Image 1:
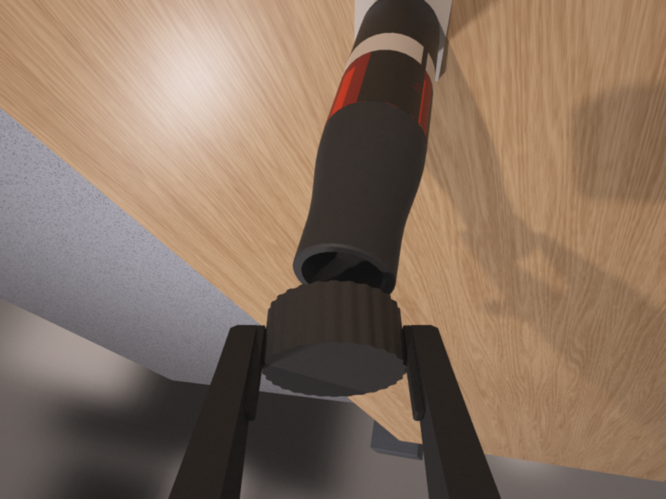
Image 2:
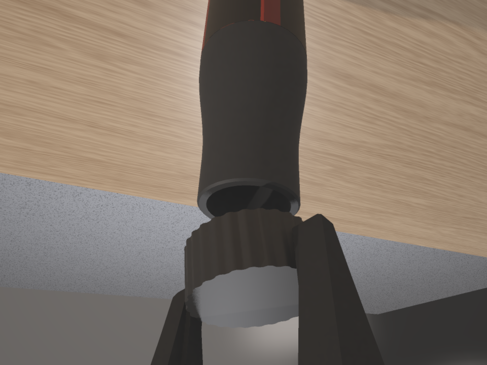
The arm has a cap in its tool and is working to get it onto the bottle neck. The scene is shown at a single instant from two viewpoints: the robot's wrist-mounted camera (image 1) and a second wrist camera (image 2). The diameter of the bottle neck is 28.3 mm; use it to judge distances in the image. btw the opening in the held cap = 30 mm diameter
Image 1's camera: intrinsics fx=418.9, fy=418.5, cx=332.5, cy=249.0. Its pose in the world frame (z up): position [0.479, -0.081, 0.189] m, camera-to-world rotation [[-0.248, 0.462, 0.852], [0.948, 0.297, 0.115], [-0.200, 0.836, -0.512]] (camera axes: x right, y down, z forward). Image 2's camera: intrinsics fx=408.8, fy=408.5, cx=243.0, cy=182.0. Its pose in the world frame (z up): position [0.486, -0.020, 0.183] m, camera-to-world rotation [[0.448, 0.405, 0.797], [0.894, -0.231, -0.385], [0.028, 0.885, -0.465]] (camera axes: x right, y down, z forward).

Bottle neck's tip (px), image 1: (342, 278)
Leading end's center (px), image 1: (334, 316)
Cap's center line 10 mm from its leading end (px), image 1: (334, 353)
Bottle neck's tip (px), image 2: (248, 207)
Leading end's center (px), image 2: (249, 246)
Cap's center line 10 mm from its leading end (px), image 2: (254, 282)
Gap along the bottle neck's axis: 11 mm
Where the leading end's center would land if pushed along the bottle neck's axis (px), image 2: (250, 208)
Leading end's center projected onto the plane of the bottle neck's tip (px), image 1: (342, 280)

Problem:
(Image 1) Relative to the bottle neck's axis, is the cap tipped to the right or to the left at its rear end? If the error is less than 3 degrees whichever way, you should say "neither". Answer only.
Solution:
Right

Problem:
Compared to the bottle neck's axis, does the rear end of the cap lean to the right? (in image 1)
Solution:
Yes

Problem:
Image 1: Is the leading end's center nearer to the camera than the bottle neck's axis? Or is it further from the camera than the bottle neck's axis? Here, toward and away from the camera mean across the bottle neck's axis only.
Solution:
Further

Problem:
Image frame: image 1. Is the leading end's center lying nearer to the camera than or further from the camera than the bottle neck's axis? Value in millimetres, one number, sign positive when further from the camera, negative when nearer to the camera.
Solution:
1

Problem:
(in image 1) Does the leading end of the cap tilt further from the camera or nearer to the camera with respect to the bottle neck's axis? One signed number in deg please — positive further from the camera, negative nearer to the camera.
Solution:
2

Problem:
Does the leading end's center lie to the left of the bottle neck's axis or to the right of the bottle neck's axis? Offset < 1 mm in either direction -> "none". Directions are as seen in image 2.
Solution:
none

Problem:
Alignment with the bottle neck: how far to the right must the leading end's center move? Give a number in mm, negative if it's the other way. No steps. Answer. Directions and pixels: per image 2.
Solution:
-1

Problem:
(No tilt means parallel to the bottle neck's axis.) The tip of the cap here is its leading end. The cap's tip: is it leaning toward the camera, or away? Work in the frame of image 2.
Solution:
away

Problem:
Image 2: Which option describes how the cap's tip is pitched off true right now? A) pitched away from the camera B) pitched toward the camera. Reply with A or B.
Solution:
A

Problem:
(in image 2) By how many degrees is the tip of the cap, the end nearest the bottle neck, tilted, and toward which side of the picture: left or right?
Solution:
8° to the left

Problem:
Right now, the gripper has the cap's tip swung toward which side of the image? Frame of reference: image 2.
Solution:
Left
